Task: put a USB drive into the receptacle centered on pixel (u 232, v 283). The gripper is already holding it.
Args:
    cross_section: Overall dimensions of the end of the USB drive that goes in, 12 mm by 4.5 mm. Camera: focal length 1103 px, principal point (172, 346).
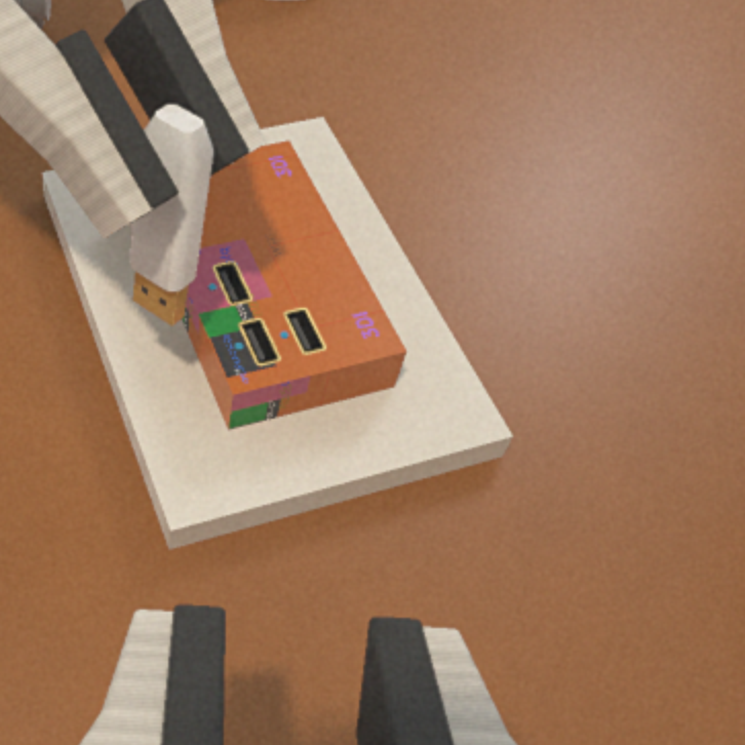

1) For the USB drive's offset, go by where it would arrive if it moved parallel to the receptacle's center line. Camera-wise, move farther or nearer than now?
Farther
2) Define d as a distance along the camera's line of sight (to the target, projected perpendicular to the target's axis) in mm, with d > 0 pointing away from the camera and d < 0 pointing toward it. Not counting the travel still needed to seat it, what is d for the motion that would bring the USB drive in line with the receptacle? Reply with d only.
21.8
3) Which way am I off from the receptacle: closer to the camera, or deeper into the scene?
Closer to the camera.
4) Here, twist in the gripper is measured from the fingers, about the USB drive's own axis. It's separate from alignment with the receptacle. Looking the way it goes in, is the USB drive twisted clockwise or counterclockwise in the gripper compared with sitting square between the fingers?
It's twisted counterclockwise in the gripper.
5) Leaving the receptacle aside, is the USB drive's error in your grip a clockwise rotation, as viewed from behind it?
No
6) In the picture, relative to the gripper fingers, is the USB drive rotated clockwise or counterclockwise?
It's rotated counterclockwise.
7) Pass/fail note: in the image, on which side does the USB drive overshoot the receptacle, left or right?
Left
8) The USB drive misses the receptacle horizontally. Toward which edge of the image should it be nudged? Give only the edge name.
right
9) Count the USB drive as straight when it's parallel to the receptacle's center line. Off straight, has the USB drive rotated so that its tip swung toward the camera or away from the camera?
Toward the camera
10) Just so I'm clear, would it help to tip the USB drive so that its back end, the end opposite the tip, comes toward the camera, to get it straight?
Yes
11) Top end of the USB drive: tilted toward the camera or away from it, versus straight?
Away
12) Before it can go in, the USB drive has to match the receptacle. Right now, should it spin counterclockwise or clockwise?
clockwise
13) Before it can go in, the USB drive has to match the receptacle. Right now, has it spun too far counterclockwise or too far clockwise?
counterclockwise
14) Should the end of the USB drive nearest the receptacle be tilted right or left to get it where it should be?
right
